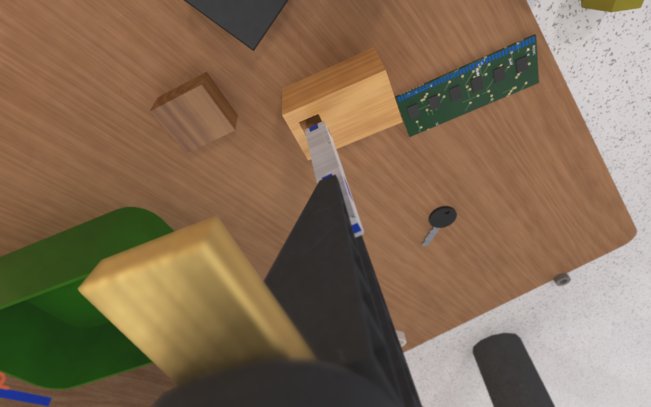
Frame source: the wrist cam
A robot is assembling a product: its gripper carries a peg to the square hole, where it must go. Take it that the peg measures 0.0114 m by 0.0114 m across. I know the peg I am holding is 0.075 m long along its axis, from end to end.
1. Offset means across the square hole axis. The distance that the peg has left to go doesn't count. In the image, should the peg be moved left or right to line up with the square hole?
Left
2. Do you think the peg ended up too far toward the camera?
Yes
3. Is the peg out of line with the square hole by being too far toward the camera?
Yes
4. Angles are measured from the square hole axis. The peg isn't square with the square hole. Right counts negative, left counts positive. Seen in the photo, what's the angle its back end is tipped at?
-4.3°
